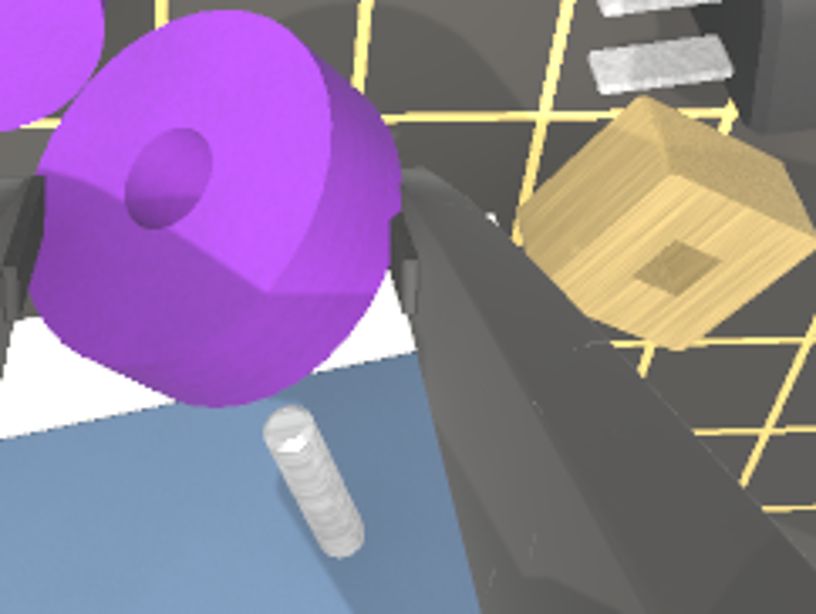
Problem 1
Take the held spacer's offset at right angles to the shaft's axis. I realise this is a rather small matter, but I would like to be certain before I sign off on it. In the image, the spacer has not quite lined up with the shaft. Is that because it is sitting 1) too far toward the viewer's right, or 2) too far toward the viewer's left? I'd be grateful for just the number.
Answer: 1

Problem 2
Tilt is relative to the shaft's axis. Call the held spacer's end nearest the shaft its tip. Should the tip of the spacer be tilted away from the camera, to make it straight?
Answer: No

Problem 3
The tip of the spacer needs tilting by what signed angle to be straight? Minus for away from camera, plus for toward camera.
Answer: +5.3°

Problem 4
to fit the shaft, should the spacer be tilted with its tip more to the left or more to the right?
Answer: left

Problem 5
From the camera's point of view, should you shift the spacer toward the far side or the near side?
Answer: The near side

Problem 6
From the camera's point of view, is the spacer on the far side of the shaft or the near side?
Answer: The far side
